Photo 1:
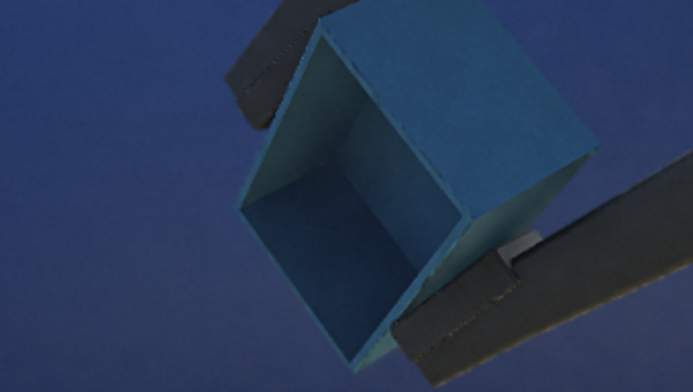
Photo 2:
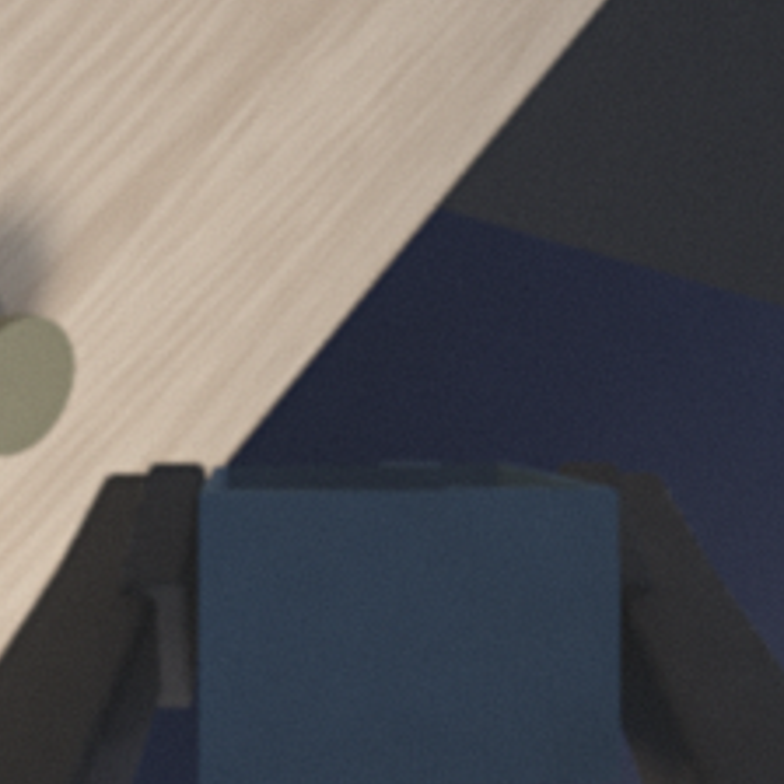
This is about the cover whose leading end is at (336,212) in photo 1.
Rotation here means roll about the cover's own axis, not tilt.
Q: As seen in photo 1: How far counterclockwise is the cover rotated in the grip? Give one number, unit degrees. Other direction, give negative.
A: 4
